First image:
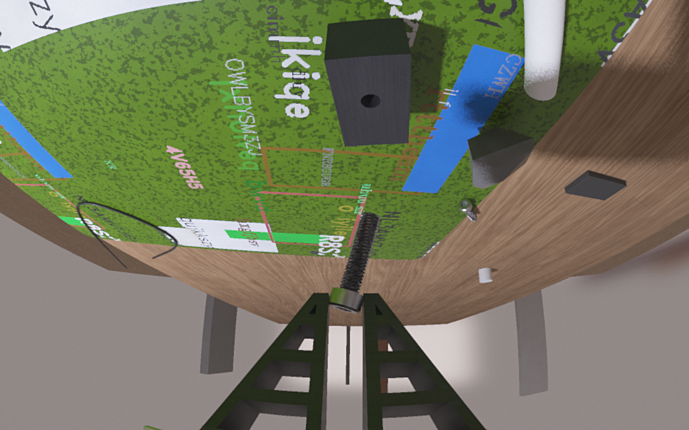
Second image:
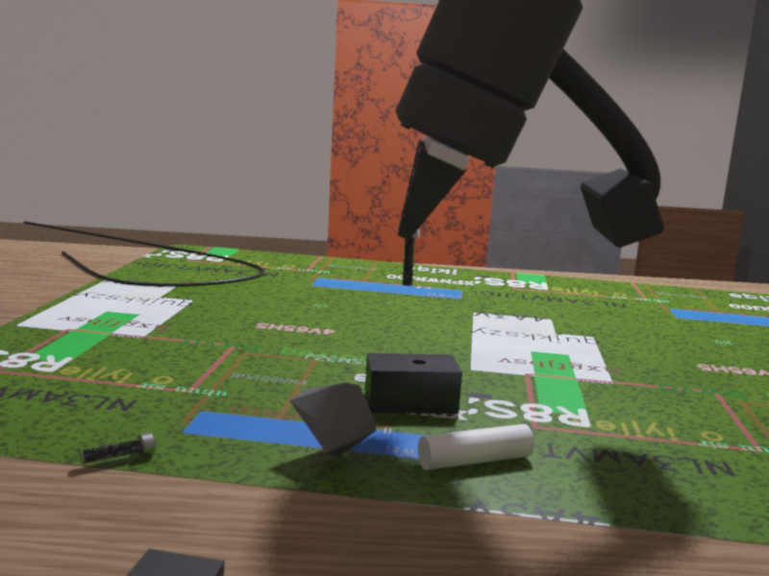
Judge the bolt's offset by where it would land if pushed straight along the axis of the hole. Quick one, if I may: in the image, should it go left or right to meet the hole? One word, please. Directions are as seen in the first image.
right
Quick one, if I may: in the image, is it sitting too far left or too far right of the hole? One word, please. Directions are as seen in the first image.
left
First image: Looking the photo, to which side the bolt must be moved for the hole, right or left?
Right
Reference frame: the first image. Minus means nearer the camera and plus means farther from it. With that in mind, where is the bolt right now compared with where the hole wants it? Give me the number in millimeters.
+8.6 mm
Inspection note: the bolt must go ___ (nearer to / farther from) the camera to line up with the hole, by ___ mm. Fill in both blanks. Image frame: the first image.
Nearer to, 8.6 mm
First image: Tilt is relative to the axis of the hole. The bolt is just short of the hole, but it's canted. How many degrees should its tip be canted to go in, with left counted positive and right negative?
+16°
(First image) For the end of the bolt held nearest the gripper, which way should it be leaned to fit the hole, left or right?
right
